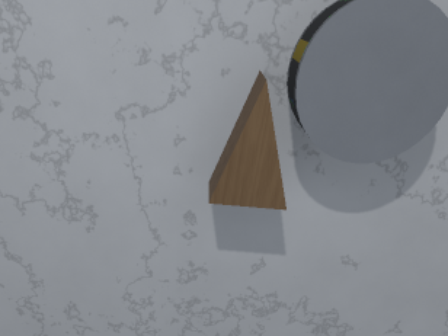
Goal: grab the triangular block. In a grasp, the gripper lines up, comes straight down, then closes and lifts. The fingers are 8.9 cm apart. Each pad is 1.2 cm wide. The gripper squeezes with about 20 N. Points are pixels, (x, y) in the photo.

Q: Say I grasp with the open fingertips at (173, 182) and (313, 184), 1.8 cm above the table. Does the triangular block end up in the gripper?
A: Yes
